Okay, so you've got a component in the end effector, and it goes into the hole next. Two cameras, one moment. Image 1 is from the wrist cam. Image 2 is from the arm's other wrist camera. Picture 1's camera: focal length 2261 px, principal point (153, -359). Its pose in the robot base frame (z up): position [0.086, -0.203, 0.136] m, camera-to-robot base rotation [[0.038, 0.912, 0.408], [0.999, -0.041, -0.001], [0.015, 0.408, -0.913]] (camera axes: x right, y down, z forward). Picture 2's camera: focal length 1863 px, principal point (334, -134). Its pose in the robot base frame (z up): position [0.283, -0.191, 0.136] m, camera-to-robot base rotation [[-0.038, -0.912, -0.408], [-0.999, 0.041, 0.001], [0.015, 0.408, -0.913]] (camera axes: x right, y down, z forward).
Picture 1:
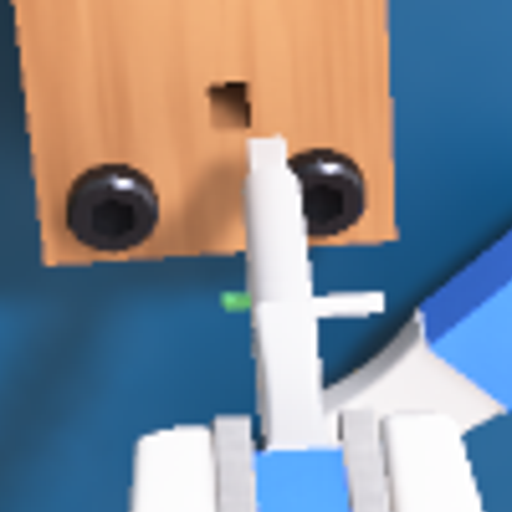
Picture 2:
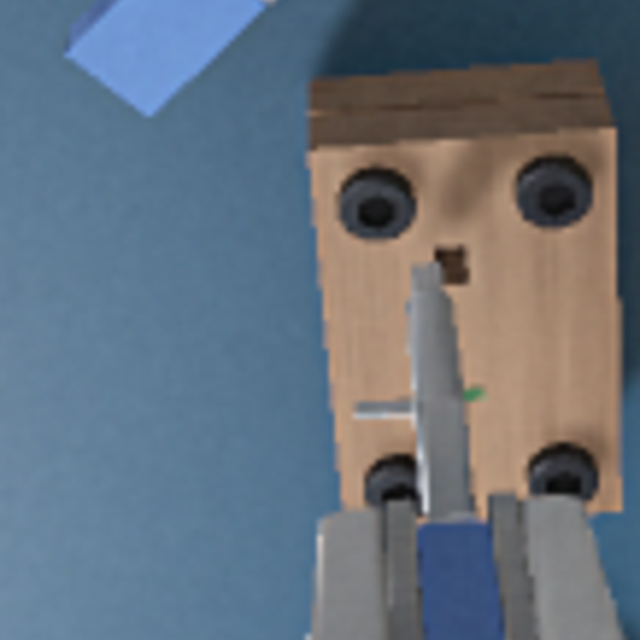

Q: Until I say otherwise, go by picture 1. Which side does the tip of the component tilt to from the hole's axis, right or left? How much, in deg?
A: 0.0 degrees

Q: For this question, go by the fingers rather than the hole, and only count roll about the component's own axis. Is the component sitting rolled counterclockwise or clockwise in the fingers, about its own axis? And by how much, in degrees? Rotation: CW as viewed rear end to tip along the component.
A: 0.0 degrees

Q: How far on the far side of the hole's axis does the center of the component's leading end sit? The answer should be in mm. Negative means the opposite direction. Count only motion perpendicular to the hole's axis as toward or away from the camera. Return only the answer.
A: 2

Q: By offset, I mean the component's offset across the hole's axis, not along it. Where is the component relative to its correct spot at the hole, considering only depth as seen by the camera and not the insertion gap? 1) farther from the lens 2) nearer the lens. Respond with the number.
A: 1

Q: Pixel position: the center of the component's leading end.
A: (266, 159)

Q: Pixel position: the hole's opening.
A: (229, 106)

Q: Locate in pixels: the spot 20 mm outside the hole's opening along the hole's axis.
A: (244, 292)

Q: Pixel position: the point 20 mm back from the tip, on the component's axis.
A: (286, 354)

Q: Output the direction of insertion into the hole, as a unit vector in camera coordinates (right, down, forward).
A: [-0.02, -0.41, 0.91]

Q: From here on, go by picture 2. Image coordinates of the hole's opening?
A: (451, 265)

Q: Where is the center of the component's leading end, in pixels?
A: (426, 281)

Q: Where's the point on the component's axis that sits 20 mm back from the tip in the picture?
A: (442, 442)

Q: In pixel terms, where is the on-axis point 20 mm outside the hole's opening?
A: (470, 418)

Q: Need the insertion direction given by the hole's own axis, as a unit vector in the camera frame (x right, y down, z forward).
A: [-0.02, -0.41, 0.91]

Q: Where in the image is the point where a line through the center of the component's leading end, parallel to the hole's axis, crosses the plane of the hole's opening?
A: (423, 252)

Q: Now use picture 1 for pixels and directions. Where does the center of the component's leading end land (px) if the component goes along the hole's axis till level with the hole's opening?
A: (263, 123)
